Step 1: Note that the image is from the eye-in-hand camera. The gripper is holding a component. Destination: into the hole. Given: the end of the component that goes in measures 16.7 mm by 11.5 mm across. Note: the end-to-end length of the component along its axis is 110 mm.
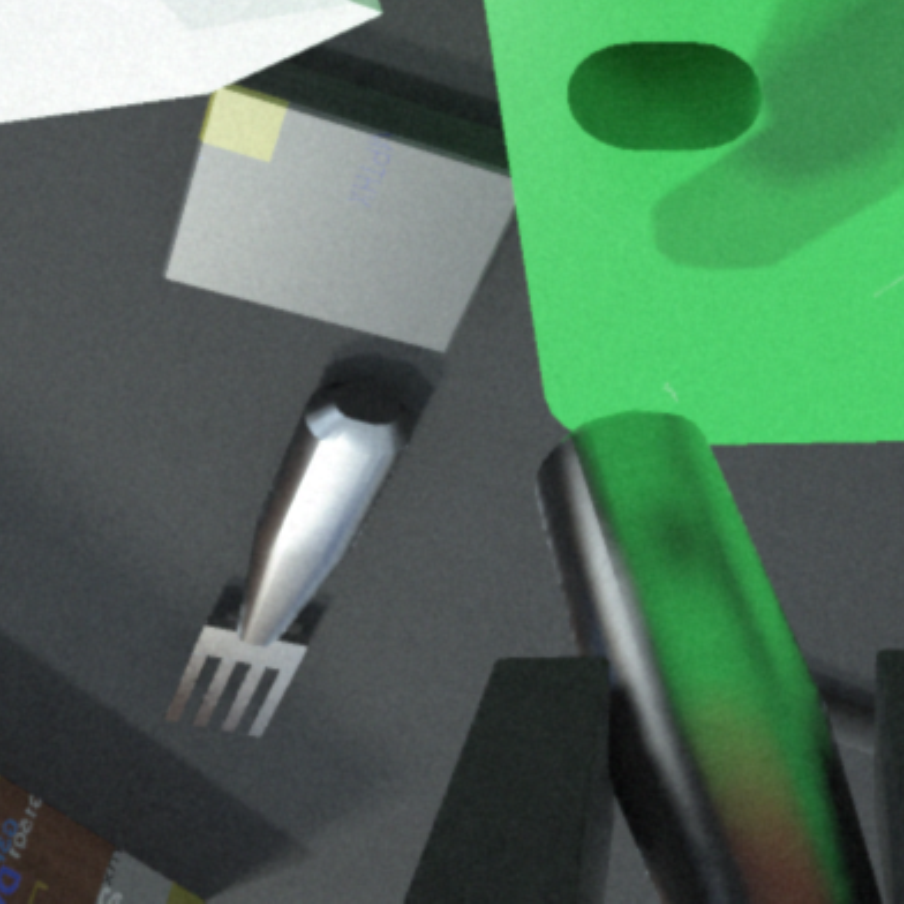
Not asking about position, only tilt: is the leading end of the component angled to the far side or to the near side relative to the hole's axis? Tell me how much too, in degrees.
far side, 15 deg
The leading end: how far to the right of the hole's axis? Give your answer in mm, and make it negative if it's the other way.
-2.5
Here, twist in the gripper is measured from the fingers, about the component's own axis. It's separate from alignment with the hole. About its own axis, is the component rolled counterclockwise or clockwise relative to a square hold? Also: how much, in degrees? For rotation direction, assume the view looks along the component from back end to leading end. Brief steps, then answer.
Across its leading end, its midline runs from (562, 455) to (663, 429)
Square in the fingers, that would run from (562, 454) to (663, 431)
So it's rolled about 2° counterclockwise
Answer: counterclockwise, 2 deg
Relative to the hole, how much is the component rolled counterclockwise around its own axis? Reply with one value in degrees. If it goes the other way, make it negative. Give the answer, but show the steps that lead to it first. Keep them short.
Across its leading end, its midline runs from (562, 455) to (663, 429)
Matched to the hole, that would run from (562, 455) to (663, 429)
So it's rolled about 0°
Answer: 0
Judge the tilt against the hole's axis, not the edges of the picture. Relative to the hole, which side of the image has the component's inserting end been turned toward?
Left
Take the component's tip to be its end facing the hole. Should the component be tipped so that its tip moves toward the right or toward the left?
Its tip should move toward the right.
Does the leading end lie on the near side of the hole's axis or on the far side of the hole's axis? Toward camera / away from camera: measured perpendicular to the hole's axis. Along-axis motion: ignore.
far side
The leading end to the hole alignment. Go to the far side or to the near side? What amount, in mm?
near side, 28.3 mm
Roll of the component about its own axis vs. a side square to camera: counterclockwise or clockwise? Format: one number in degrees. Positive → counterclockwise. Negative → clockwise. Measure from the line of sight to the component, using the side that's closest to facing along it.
-10
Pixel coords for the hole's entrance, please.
(664, 98)
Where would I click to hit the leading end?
(613, 442)
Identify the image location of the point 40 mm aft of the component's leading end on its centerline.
(741, 802)
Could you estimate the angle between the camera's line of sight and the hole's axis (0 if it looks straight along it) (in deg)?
39 deg
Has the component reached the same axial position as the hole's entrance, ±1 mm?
no
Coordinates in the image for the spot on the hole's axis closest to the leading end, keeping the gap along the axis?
(656, 238)
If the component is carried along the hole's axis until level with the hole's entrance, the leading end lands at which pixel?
(625, 298)
